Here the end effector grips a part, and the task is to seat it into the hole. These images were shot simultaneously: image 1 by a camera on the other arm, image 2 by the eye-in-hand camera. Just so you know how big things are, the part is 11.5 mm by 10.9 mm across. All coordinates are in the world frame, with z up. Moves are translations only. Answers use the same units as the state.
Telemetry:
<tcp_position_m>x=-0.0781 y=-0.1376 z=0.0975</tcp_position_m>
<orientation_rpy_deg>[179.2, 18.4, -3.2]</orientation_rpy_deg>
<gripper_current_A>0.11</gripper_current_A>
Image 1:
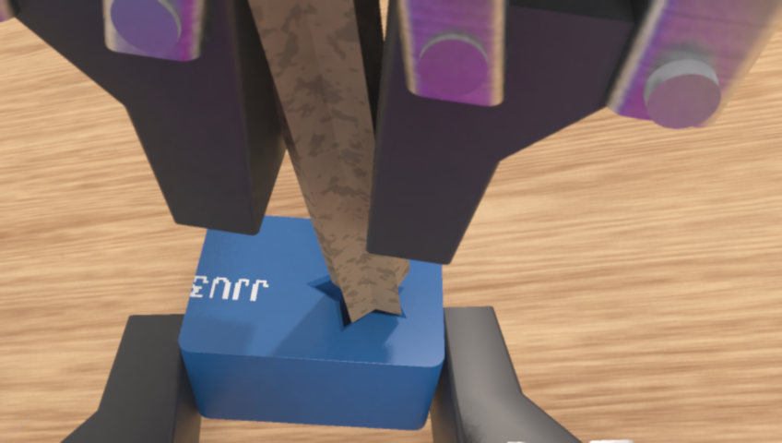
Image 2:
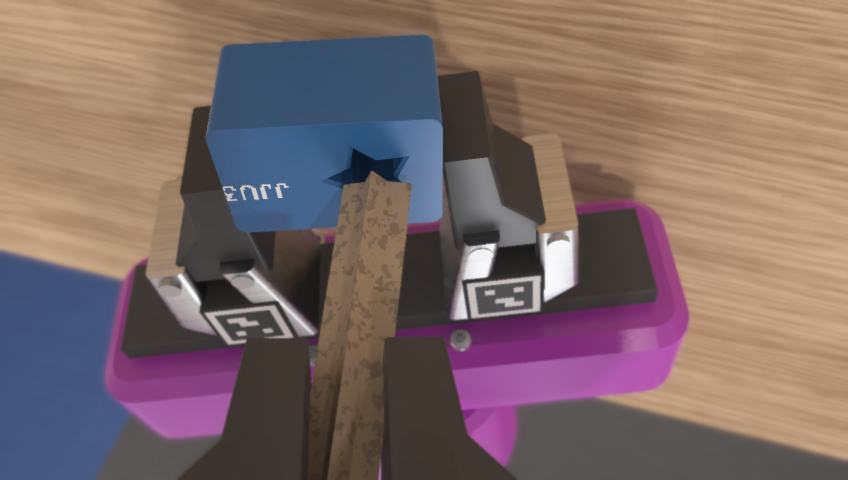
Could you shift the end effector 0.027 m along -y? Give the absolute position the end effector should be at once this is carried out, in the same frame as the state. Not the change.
x=-0.0781 y=-0.1646 z=0.0975
